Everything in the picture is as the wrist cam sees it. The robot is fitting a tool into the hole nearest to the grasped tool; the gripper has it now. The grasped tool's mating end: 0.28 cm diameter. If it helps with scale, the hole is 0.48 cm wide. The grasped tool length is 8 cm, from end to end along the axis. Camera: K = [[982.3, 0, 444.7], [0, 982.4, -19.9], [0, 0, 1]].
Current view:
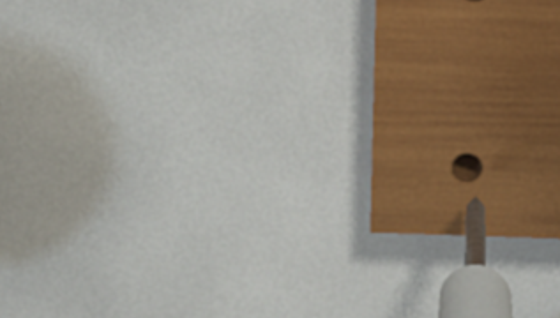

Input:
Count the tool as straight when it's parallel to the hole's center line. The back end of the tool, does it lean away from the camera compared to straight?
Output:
Yes
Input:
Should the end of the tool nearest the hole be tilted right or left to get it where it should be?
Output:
left
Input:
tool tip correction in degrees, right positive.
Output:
-1.9
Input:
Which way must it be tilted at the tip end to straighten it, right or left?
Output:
left
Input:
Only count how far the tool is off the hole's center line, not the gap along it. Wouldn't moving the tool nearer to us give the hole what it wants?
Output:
Yes
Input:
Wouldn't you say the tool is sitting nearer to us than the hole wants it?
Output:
No
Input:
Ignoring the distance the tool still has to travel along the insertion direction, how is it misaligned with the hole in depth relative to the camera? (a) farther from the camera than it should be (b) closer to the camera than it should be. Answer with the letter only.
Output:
a
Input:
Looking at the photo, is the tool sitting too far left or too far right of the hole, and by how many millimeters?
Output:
Too far right, 1 mm
